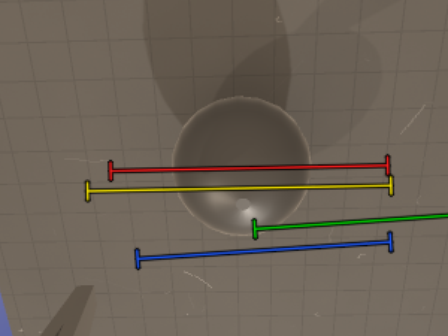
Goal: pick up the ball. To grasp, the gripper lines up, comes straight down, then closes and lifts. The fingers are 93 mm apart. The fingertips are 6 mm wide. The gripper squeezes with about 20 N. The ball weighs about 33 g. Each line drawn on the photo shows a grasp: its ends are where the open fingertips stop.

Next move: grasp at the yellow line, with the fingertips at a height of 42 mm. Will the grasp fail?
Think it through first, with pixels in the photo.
Open fingertips: [87, 191] and [391, 185]
Way in: clear.
The fingers overlap it by 5 mm from their tips.
They meet a corner or a slope.
That's too steep for friction to hold.
Answer: Yes.
